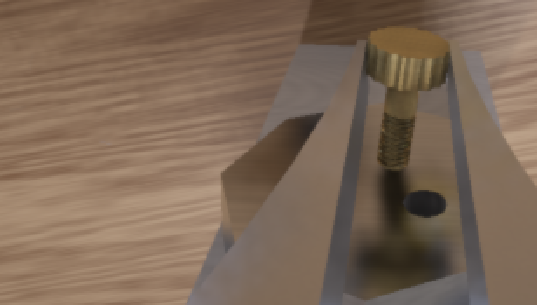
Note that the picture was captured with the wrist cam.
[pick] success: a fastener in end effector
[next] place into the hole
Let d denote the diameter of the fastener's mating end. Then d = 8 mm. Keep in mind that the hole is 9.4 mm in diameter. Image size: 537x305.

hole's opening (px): (425, 203)
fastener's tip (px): (392, 161)
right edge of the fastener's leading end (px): (408, 163)
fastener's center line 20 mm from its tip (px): (404, 83)
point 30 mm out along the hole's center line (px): (431, 77)
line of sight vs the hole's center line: 54°
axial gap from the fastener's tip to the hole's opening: 1.8 mm
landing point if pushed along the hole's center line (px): (392, 167)
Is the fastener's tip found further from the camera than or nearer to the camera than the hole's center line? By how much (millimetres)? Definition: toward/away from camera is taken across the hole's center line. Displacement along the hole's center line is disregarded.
12.6 mm further
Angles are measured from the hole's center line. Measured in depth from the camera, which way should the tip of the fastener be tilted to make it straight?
Away from the camera
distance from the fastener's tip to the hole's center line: 14.9 mm
